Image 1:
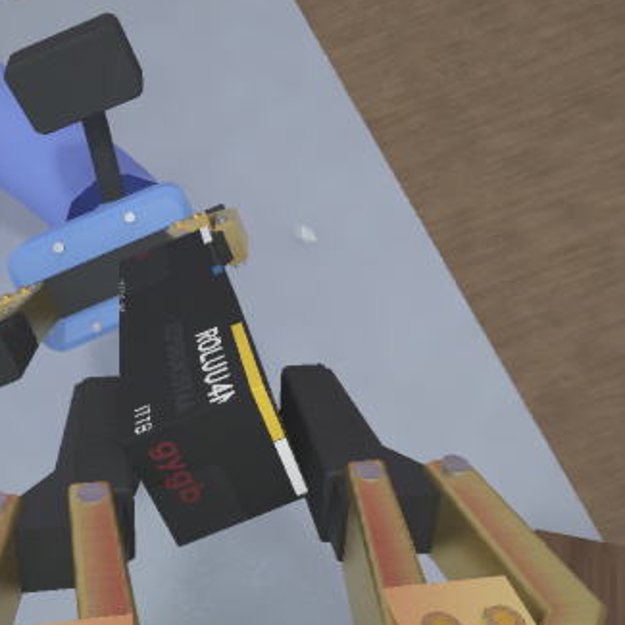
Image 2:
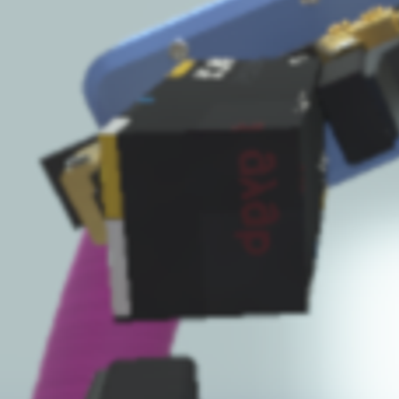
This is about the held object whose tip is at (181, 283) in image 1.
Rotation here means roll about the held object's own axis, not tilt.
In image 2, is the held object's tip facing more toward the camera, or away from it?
Toward
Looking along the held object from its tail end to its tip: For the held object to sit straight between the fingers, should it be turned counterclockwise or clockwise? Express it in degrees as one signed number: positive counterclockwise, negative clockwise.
-22
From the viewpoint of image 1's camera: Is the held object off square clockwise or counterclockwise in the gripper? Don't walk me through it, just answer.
Counterclockwise
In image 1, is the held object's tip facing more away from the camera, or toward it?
Away
